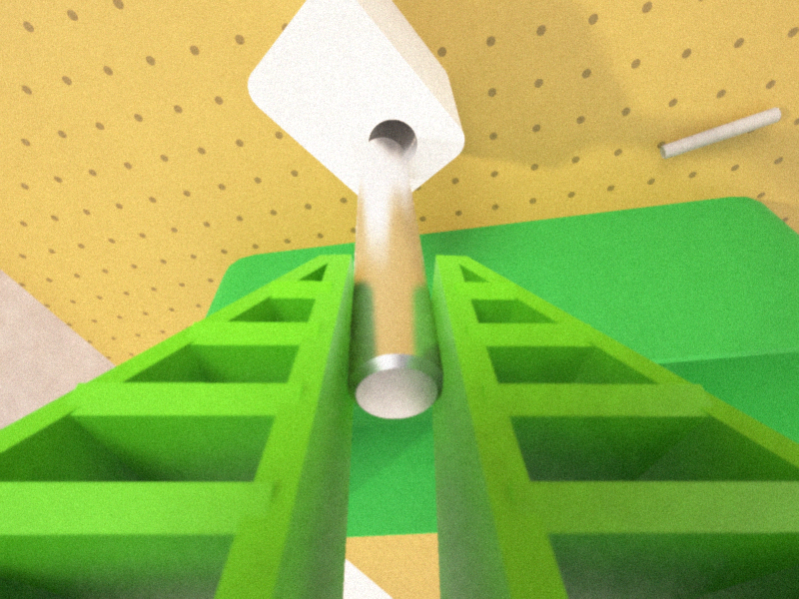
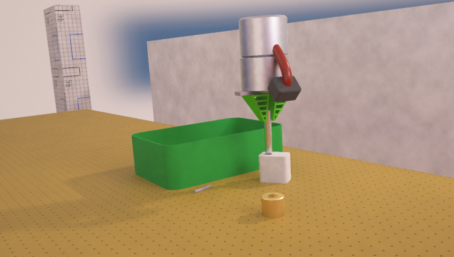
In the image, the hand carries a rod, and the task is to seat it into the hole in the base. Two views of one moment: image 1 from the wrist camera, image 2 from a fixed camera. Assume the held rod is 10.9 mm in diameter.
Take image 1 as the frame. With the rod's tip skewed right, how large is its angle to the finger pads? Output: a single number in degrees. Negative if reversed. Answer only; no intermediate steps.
-2.6
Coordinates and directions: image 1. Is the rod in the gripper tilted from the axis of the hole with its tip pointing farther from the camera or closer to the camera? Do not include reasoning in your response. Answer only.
Farther
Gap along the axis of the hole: 2 mm
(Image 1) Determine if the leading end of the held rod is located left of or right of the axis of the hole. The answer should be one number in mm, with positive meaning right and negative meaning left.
-2
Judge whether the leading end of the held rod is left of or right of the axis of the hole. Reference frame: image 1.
Left
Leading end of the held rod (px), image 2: (268, 152)
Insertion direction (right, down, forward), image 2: [0.06, 0.98, 0.17]
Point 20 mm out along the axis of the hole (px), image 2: (267, 141)
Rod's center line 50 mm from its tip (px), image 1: (390, 285)
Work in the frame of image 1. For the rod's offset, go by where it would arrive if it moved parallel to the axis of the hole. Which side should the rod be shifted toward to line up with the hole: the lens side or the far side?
the lens side
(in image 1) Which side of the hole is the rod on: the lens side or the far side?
the far side
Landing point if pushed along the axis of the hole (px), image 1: (383, 155)
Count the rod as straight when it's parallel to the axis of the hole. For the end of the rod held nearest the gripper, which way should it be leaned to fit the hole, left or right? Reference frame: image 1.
left
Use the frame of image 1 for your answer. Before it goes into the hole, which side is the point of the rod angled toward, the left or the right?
It's angled toward the left.
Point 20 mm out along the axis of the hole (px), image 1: (392, 187)
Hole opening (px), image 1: (392, 144)
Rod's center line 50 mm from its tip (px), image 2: (267, 121)
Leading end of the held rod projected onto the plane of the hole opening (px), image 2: (268, 153)
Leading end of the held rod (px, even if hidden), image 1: (382, 159)
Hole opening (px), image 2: (268, 154)
